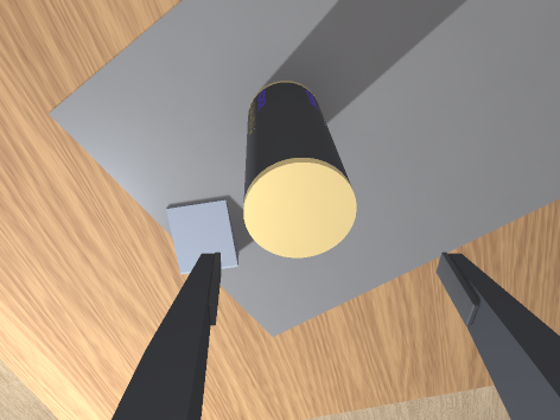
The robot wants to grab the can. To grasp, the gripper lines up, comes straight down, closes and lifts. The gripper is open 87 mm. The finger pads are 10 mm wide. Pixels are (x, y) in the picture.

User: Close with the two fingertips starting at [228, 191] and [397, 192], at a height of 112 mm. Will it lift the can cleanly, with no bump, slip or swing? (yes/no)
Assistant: yes
